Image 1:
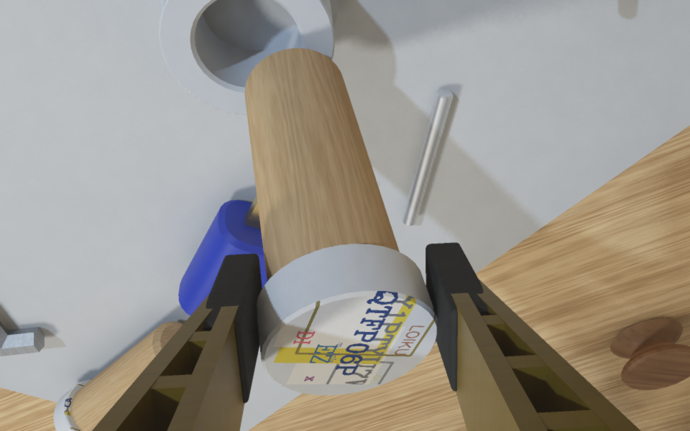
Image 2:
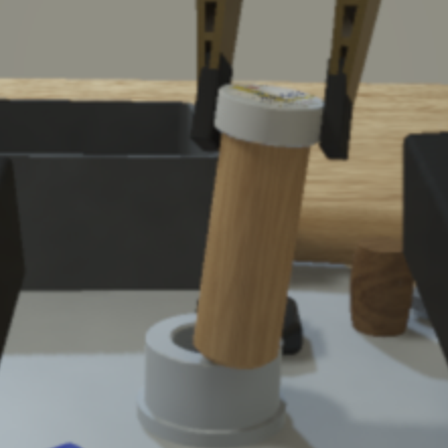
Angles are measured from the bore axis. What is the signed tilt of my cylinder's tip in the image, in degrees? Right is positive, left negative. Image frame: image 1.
-5.8°

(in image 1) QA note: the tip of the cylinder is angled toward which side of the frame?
Left

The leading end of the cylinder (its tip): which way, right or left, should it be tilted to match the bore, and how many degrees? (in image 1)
Right, 5.8°

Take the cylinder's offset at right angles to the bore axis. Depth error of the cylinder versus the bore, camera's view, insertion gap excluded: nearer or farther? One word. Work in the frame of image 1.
farther

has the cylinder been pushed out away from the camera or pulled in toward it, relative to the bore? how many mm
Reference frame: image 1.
pushed out away from the camera, 10 mm

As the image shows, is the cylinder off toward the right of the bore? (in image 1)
Yes

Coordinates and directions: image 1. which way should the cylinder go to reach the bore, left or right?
left
